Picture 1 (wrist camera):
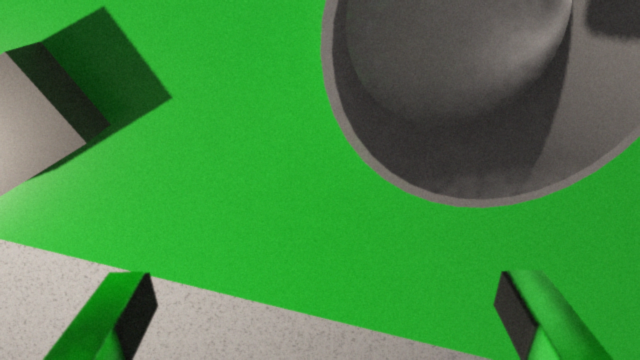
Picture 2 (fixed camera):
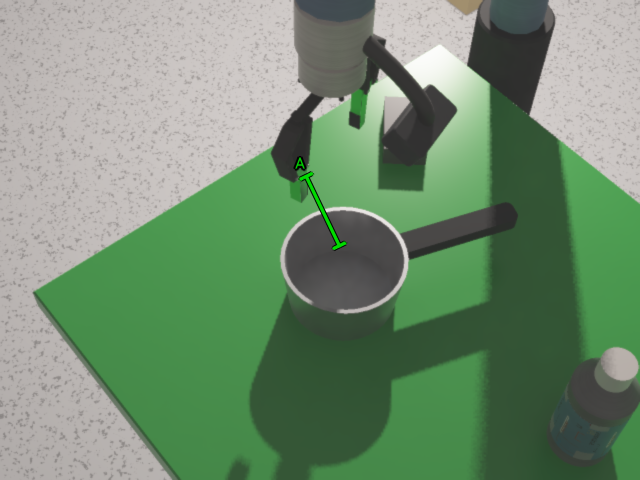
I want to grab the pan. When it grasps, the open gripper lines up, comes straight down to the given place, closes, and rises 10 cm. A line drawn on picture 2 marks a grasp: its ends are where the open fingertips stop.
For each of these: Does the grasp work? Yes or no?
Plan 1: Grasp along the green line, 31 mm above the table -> Yes
